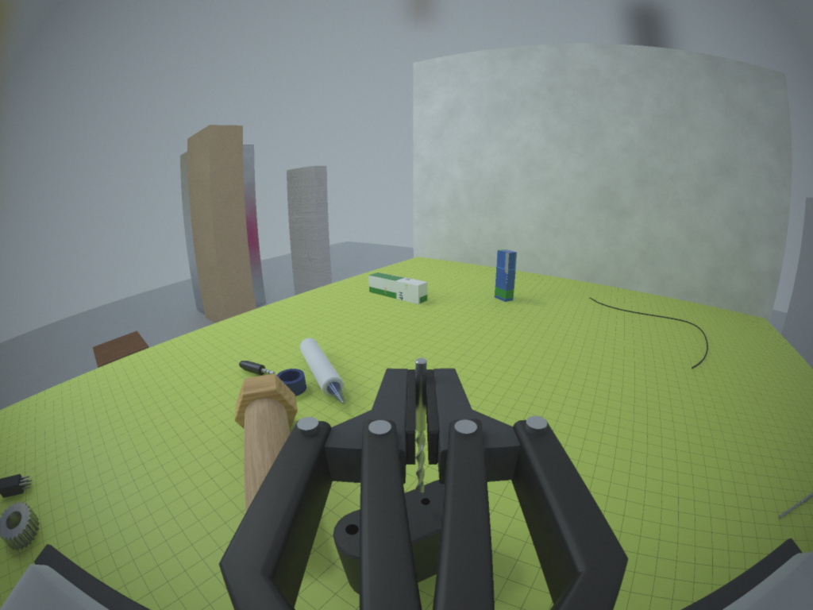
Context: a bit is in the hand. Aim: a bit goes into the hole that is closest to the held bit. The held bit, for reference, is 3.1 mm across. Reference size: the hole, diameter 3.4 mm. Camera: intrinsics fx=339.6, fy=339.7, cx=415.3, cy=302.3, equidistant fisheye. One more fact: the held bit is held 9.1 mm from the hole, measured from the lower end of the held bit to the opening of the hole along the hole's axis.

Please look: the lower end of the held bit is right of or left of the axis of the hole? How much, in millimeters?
left, 2.1 mm
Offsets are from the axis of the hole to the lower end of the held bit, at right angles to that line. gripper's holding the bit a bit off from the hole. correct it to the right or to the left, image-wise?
to the right
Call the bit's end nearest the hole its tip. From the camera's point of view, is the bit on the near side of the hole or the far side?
The near side.
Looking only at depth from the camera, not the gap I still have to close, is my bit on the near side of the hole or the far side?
It's on the near side.
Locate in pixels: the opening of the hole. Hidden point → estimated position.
(425, 501)
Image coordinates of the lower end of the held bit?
(419, 490)
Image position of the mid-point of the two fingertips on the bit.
(420, 384)
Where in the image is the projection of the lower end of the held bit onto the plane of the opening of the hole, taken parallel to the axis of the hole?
(419, 505)
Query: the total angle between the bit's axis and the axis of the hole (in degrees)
0°
